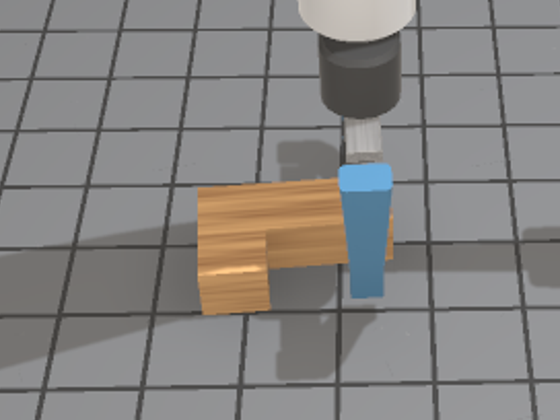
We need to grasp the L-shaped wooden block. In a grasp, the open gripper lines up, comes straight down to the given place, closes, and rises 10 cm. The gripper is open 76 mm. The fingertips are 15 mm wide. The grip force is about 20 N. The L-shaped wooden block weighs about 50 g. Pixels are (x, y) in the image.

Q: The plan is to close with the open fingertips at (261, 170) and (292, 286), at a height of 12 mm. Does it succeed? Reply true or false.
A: true
